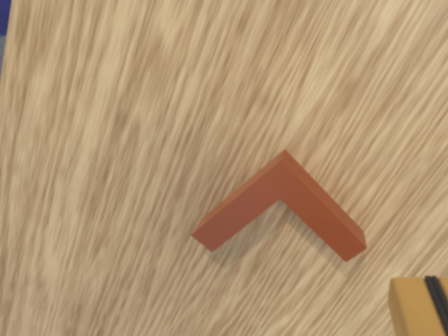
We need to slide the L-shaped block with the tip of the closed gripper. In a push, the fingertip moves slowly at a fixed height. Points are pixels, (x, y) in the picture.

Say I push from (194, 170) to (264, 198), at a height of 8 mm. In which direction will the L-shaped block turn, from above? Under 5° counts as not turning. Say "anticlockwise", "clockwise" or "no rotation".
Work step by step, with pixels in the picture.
In the picture, it goes mostly right.
The center of mass is at (283, 208).
The push's line passes through the center of mass.
Pushing right, through the center of mass, slides it with almost no turn.
Answer: no rotation
